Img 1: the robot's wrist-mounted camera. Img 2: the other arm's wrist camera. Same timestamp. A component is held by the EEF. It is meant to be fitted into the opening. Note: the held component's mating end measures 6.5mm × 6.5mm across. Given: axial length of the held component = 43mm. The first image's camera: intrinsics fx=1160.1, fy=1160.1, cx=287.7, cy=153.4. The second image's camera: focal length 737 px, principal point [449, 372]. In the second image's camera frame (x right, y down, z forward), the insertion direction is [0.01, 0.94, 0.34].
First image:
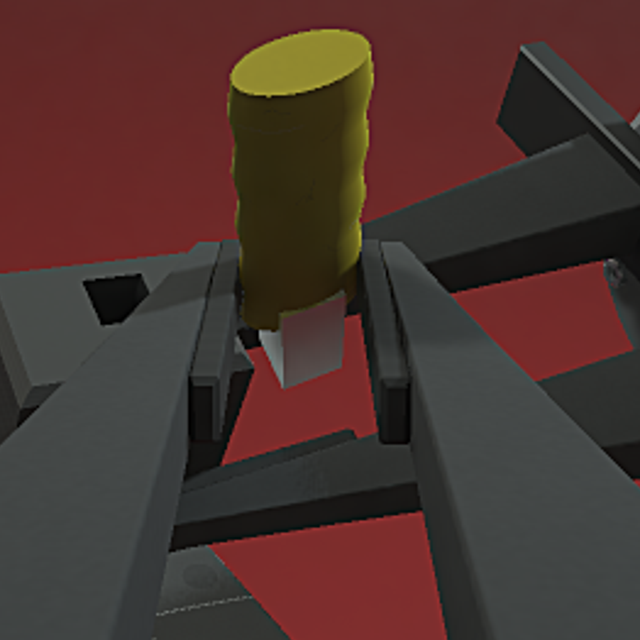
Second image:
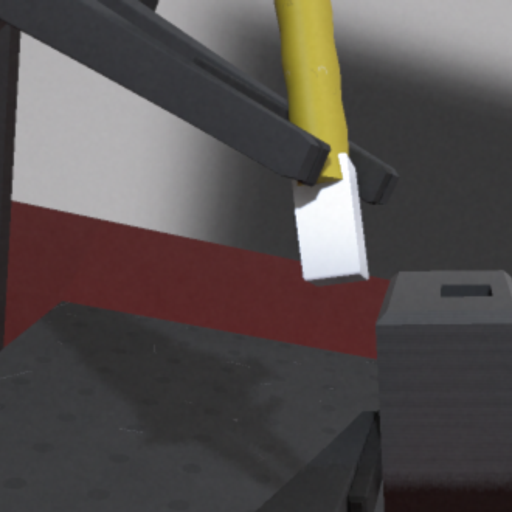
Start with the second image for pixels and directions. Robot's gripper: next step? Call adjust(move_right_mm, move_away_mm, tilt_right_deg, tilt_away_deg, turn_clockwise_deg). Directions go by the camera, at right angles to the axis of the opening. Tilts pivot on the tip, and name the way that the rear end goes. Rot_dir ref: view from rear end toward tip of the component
adjust(16.2, 12.6, 5, -20, -1)
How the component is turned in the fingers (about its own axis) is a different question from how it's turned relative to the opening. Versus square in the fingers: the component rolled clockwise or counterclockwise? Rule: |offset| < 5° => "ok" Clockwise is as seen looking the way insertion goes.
counterclockwise
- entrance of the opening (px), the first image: [121, 298]
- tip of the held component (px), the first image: [300, 354]
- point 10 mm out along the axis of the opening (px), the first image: [138, 230]
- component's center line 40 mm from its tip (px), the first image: [301, 90]
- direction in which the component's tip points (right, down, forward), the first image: [0.01, 0.64, 0.77]
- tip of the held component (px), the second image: [337, 280]
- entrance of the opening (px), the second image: [466, 290]
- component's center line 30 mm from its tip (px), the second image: [306, 28]
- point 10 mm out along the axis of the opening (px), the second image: [465, 216]
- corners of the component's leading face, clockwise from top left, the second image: [304, 280], [360, 273], [369, 280], [316, 286]
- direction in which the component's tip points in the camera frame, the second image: [0.12, 0.99, 0.00]
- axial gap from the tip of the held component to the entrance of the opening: 4.7 mm
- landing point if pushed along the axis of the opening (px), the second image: [340, 318]
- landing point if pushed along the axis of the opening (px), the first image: [288, 384]
